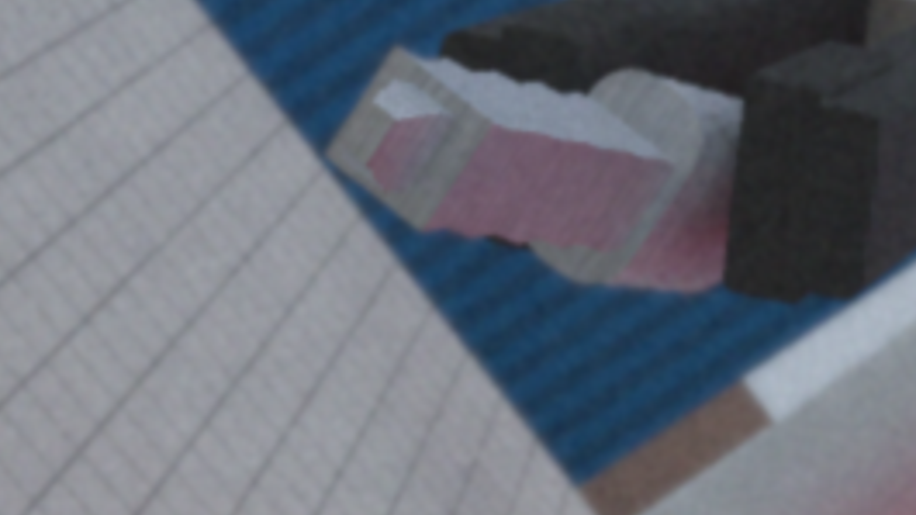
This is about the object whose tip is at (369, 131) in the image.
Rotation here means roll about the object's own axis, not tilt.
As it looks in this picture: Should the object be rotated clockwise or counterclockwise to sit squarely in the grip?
counterclockwise

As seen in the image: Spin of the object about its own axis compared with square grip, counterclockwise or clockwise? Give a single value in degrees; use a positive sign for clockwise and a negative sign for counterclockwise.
25

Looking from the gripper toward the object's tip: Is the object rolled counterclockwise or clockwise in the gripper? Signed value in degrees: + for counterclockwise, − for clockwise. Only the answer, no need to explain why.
25

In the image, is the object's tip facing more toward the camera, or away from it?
toward

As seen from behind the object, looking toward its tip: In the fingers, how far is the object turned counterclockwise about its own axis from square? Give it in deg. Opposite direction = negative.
25
